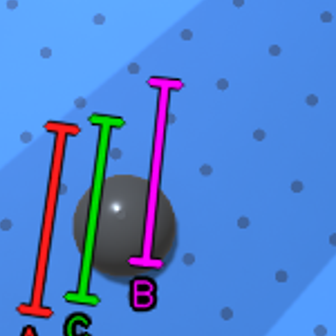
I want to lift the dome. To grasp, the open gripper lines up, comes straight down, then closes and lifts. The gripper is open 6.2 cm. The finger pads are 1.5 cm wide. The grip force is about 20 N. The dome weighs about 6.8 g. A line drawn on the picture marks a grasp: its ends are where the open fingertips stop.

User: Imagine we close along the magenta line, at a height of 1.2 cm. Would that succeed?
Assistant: No
